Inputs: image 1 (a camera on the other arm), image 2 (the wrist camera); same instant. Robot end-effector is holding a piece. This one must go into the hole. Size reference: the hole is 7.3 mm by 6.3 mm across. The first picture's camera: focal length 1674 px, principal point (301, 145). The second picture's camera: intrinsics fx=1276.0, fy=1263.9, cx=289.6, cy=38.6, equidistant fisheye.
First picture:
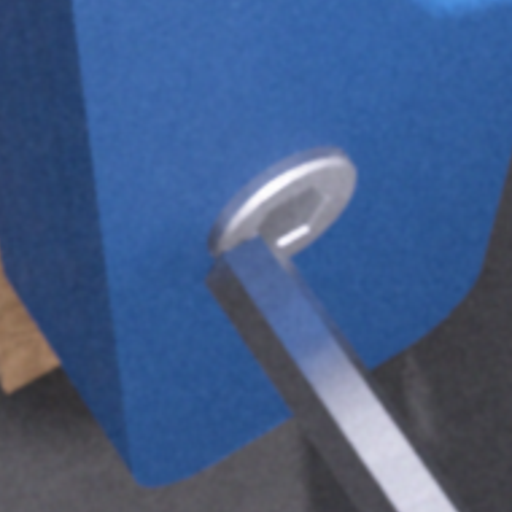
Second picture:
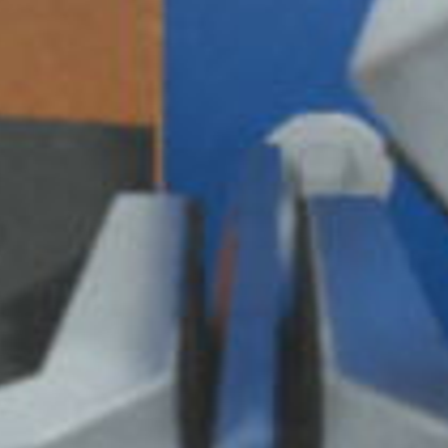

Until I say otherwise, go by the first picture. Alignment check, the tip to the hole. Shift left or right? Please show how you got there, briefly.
Tip at (238, 257), hole at (289, 219)
Gap along the axis ≈ 1.3 mm
Pushed straight in, it lands at (229, 245)
Its miss has a component of 63.9 px left
Scale that way ≈ 12.72 px/mm
Offset = 63.9 / 12.72 = 5.0 mm
=> right
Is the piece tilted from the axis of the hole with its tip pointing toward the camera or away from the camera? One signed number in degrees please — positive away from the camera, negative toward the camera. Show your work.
If it were straight, the piece would be seen about 66° from end-on
It's seen about 66° from end-on
Its back end leans 66 - 66 = 0°
=> 0
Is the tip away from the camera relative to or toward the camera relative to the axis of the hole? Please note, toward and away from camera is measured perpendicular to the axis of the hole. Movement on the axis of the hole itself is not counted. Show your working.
The first picture: tip at (238, 257), hole at (289, 219)
The second picture: tip at (264, 170), hole at (324, 179)
Let g be the gap along the axis, d the offset away from the first picture's camera, and s the offset to the right in the first picture
s ≈ -5.0 mm
In the first picture it looks -0.1 mm out along the axis: 0.92 g + 0.4 d + 0.01 s = -0.1
In the second picture it looks -1.4 mm out along the axis: 0.4 g + 0.9 d - 0.17 s = -1.4
Solving: g = 1.3 mm, d = -3.1 mm
=> toward
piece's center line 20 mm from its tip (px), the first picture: (382, 465)
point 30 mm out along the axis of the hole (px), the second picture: (339, 336)
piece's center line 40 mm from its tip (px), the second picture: (249, 401)
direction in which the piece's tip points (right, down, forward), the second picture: [0.01, -0.29, 0.96]
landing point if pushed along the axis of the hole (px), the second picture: (264, 165)
